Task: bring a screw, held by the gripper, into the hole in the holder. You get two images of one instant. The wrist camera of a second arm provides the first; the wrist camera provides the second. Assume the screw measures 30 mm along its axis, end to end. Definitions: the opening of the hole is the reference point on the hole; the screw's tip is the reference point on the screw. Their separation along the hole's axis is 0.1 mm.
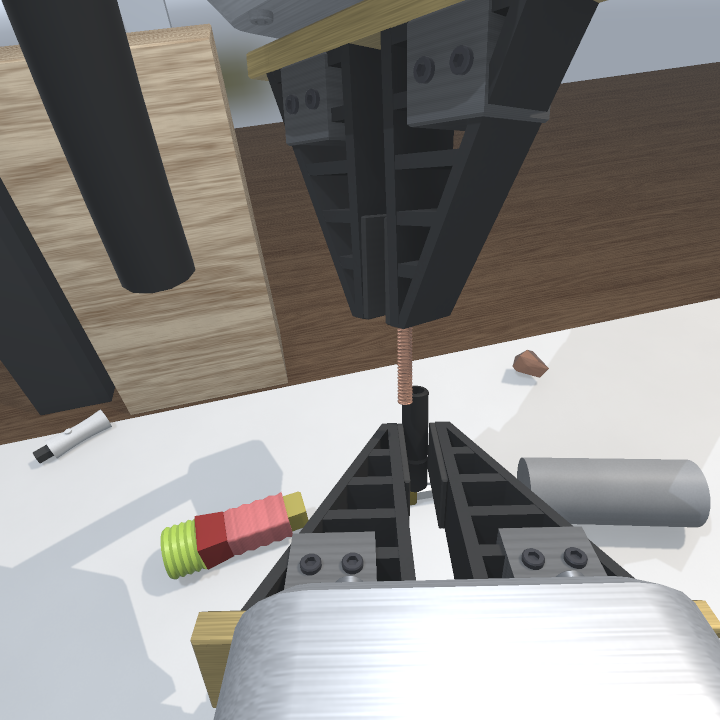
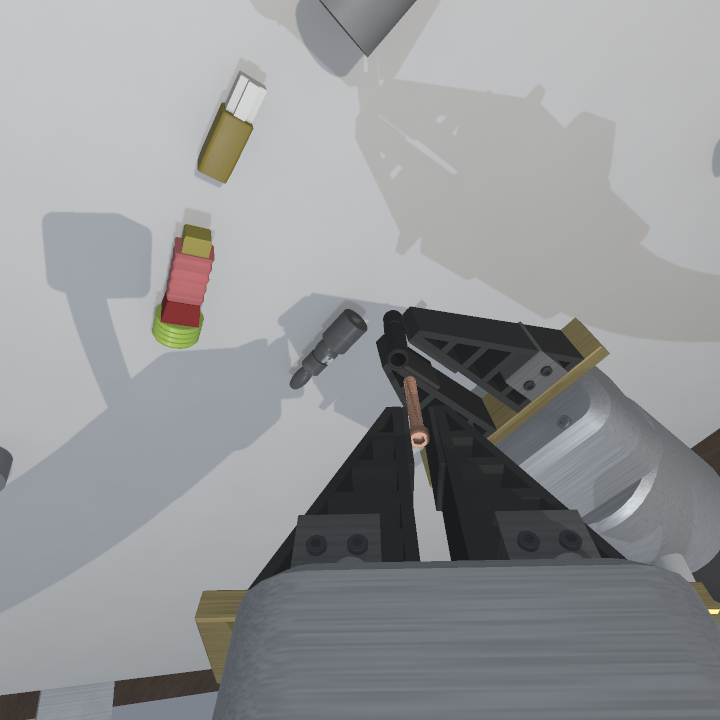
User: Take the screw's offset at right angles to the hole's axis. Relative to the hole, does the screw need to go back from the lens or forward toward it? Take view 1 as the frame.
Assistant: Back from the lens, 8.6 mm.

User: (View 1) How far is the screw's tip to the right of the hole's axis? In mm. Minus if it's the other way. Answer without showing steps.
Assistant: -2.8

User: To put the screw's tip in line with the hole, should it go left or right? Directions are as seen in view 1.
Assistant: Right

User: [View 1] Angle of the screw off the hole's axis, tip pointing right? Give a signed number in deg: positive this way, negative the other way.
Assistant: 0
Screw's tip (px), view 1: (404,402)
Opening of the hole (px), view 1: (415,390)
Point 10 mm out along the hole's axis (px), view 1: (415,356)
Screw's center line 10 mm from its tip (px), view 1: (404,366)
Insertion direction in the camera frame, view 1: [0.03, 0.94, 0.33]
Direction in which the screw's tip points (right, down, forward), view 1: [0.03, 0.94, 0.33]
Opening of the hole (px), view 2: (398,359)
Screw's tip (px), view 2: (409,380)
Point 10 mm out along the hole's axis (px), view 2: (400,376)
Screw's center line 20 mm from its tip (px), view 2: (415,417)
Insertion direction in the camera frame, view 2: [0.00, -0.50, 0.86]
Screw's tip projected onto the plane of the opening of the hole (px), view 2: (409,380)
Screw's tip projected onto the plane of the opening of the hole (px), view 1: (404,402)
